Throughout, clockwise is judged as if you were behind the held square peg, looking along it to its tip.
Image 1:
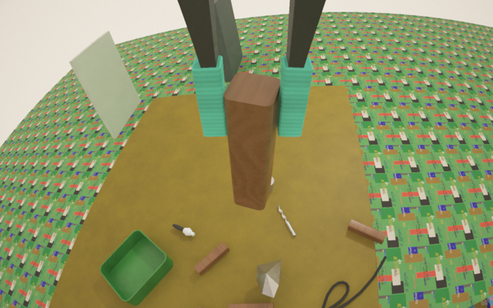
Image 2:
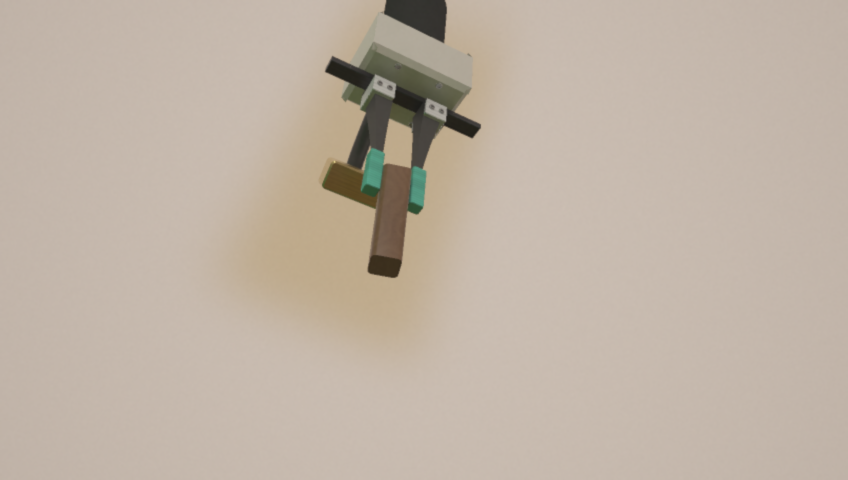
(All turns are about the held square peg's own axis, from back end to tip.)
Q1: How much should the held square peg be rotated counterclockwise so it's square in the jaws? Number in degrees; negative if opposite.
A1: 16
